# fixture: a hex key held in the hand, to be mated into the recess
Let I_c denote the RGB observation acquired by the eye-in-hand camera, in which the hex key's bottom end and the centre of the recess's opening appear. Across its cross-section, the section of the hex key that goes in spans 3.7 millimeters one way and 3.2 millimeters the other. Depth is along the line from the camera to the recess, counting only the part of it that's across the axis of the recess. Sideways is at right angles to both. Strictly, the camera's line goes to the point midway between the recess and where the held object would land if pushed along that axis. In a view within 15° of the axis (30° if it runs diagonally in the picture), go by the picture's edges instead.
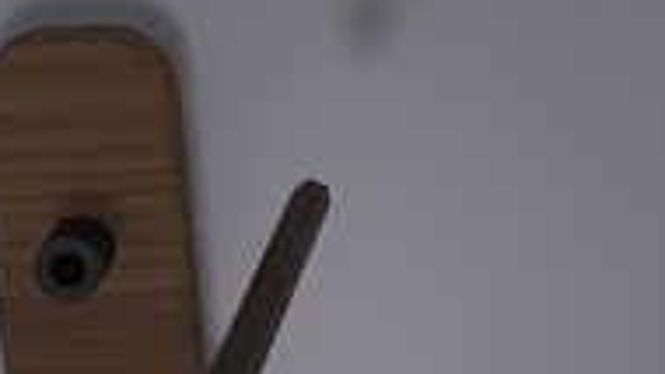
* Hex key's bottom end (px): (312, 195)
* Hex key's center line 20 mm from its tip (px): (268, 295)
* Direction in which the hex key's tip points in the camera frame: [0.03, -0.29, 0.96]
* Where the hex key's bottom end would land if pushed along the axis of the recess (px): (322, 170)
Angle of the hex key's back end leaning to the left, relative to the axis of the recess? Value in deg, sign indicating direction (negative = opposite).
1
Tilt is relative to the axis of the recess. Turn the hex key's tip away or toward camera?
away
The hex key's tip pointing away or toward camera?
toward
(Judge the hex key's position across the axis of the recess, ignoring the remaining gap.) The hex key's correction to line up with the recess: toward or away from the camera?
Away
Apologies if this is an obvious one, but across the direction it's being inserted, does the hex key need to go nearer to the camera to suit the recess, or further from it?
further
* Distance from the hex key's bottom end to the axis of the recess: 26.9 mm
